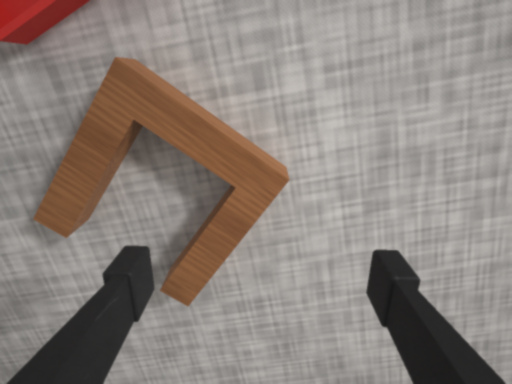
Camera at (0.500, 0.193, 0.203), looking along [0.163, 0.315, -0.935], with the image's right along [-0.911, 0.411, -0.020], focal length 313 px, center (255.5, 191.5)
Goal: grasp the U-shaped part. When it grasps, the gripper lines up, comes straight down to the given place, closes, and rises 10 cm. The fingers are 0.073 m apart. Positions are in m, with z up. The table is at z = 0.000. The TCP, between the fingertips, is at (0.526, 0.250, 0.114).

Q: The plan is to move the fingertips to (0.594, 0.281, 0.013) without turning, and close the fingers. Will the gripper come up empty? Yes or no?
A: No

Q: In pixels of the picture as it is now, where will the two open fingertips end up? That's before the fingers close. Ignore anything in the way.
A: (140, 252) and (243, 253)

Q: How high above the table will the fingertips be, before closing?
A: 0.013 m

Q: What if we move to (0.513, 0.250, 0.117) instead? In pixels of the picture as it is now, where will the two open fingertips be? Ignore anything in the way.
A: (183, 261) and (410, 264)

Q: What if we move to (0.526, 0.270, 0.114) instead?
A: (181, 312) and (385, 316)

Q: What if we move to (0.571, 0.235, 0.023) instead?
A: (125, 188) and (243, 190)

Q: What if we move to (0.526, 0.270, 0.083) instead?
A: (197, 263) and (360, 266)
